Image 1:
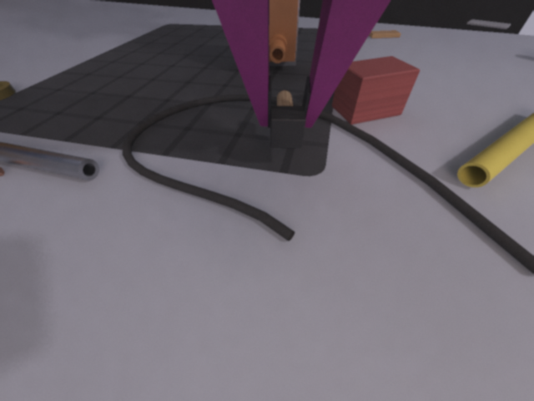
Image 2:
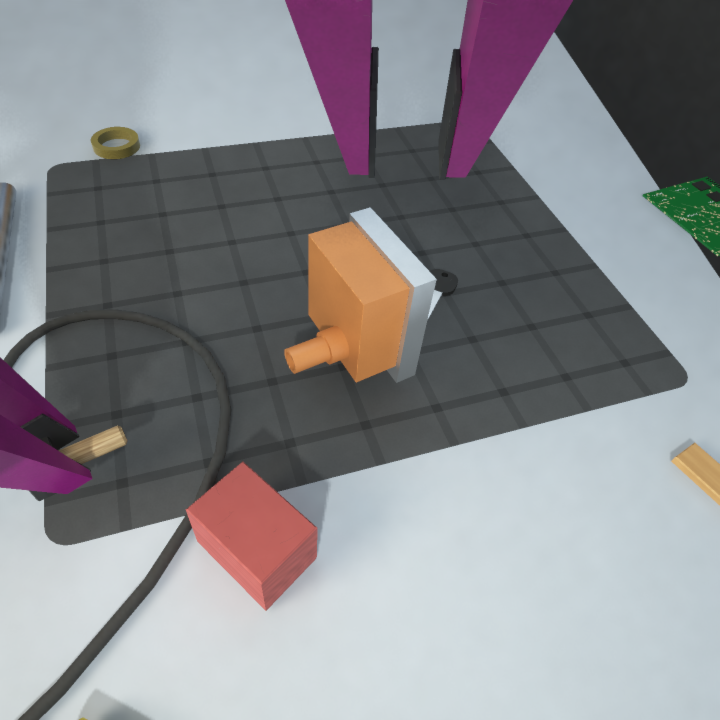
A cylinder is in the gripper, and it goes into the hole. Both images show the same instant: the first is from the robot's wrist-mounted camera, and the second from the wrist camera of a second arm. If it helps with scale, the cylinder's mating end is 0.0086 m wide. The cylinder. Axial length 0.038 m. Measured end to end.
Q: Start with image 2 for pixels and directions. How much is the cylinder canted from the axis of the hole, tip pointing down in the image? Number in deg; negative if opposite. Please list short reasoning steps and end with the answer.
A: Tip at [124, 434]
20 mm back along its center line: [73, 455]
If it were straight, that would be at [73, 454]
The difference has a component of 1.8 px down in the image
At about 2.54 px/mm, that's 1.8 / 2.54 = 0.7 mm
Its rear end leans asin(0.7 / 20) = 2° that way, so its tip points up in the image
Final answer: -2
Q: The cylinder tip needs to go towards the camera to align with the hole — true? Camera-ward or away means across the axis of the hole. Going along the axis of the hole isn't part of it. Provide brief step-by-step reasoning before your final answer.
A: Image 2: tip at [124, 434], hole at [290, 361]
Image 1: tip at [284, 97], hole at [277, 54]
Let g be the gap along the axis, d the offset away from image 2's camera, and s the offset downward in image 2
s ≈ 3.4 mm
In image 2 it looks 72.9 mm out along the axis: 0.97 g + 0.26 d = 72.9
In image 1 it looks 20.9 mm out along the axis: 0.28 g + 0.78 d + 0.56 s = 20.9
Solving: g = 75.9 mm, d = -2.9 mm
Final answer: No
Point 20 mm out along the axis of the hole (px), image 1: [277, 63]
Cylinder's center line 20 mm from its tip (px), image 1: [285, 115]
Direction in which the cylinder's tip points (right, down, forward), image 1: [0.01, -0.76, 0.65]
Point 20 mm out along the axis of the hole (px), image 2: [249, 377]
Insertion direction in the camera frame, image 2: [0.86, -0.35, 0.36]
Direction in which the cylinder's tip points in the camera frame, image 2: [0.85, -0.38, 0.36]
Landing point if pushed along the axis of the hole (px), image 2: [294, 367]
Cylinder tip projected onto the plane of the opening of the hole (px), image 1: [282, 54]
